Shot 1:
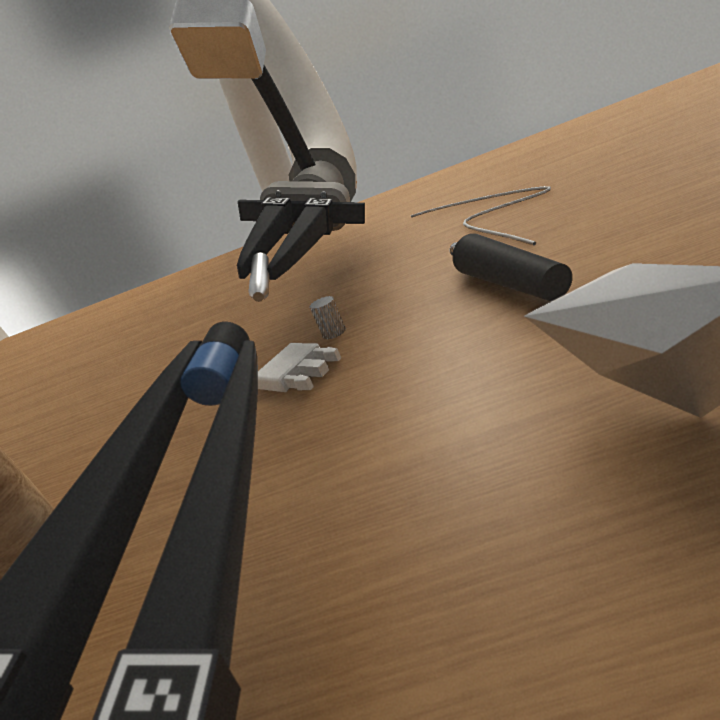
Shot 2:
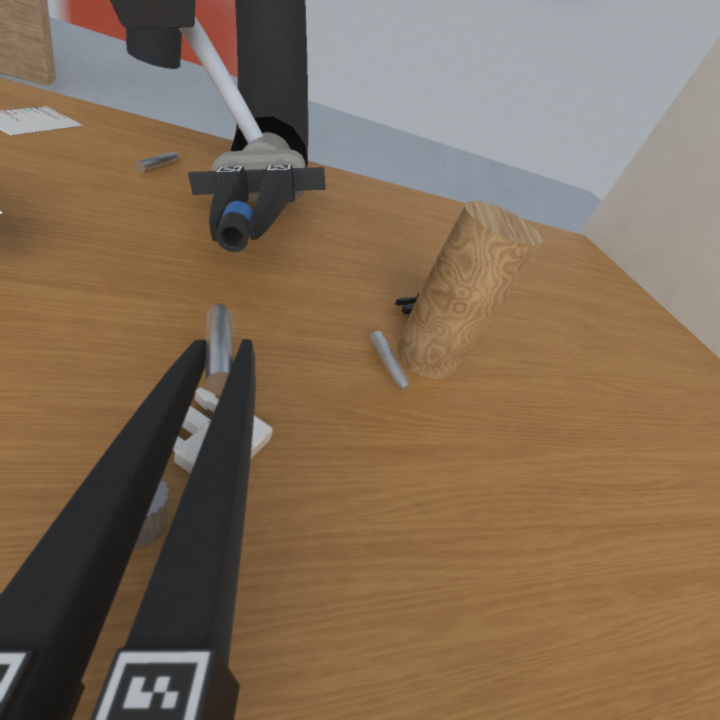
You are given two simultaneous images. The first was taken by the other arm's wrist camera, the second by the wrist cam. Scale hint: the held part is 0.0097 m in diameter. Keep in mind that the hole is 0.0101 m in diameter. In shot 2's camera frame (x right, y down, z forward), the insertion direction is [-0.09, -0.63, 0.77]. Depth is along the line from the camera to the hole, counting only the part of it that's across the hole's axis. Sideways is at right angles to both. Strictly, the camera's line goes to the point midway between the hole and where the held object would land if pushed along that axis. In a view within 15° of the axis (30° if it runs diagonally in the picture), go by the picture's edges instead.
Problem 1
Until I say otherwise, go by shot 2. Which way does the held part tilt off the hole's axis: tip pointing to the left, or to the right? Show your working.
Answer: Tip at (219, 308)
30 mm back along its center line: (220, 353)
If it were straight, that would be at (205, 354)
The difference has a component of 13.4 px to the right
At about 2.98 px/mm, that's 13.4 / 2.98 = 4.5 mm
Its tail end leans asin(4.5 / 30) = 9° that way, so its tip points to the left
So: Left

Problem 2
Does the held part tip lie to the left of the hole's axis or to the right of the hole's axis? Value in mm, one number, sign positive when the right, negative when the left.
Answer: 3.9

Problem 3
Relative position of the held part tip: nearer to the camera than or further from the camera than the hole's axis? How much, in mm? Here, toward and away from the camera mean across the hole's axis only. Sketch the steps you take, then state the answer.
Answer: Shot 2: tip at (219, 308), hole at (232, 237)
Shot 1: tip at (258, 296), hole at (228, 339)
Let g be the gap along the axis, d the offset away from shot 2's camera, and s the offset to the right in shot 2
s ≈ 3.9 mm
In shot 2 it looks 28.5 mm out along the axis: 0.43 g + 0.9 d - 0.02 s = 28.5
In shot 1 it looks 24.5 mm out along the axis: 0.58 g - 0.44 d - 0.68 s = 24.5
Solving: g = 52.0 mm, d = 6.9 mm
So: Further, 6.9 mm

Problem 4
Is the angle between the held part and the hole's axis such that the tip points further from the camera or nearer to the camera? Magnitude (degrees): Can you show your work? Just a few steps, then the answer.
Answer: Tip at (219, 308)
30 mm back along its center line: (220, 353)
If it were straight, that would be at (205, 354)
The difference has a component of 4.9 px nearer to the camera
At about 2.18 px/mm, that's 4.9 / 2.18 = 2.2 mm
Its tail end leans asin(2.2 / 30) = 4° that way, so its tip points further from the camera
So: Further, 4°
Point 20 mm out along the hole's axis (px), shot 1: (241, 314)
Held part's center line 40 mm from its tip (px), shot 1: (260, 265)
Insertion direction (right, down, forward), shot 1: [0.00, 0.56, -0.83]
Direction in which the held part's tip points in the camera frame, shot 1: [0.17, 0.55, -0.82]
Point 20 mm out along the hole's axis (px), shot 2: (225, 255)
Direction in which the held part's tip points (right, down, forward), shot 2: [-0.26, -0.61, 0.75]
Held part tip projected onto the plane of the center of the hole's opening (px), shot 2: (236, 252)
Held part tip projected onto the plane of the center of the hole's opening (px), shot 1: (230, 357)

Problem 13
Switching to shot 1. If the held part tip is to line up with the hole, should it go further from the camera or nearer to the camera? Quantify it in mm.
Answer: Nearer, 7.0 mm

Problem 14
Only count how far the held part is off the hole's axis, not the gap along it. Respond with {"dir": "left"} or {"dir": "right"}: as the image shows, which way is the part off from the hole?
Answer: {"dir": "right"}

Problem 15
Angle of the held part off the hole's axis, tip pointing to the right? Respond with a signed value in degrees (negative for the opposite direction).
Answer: 8

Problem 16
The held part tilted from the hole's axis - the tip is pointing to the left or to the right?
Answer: Right
